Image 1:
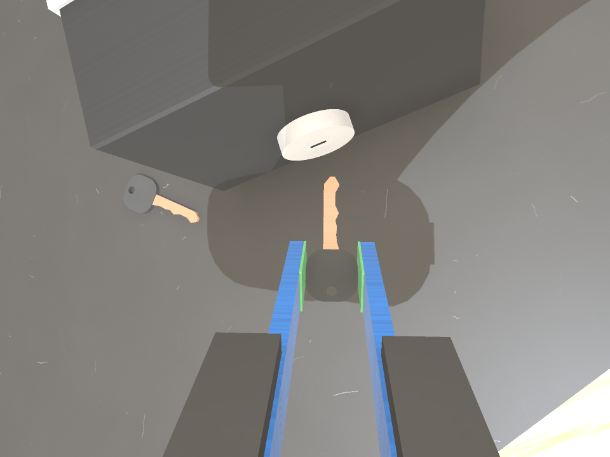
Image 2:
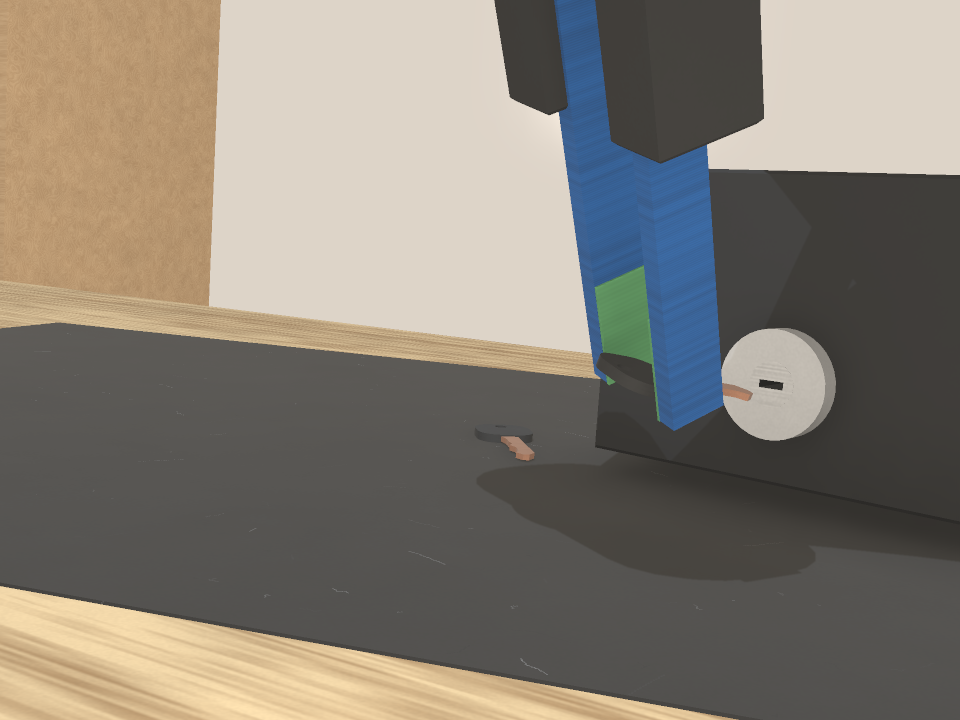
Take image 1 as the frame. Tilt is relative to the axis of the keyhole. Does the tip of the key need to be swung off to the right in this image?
No.
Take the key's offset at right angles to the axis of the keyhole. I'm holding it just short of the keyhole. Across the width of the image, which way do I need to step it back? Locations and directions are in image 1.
To the left.
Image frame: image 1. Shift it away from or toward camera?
Toward
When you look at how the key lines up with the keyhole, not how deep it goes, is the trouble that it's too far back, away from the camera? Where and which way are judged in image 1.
Yes
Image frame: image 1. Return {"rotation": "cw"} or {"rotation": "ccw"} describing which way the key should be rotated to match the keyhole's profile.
{"rotation": "ccw"}
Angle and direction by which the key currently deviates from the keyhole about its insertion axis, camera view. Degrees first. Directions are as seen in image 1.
17° clockwise
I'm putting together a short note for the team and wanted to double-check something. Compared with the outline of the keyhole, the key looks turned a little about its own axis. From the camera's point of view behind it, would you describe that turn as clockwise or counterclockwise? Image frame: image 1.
Clockwise
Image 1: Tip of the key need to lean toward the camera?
Yes
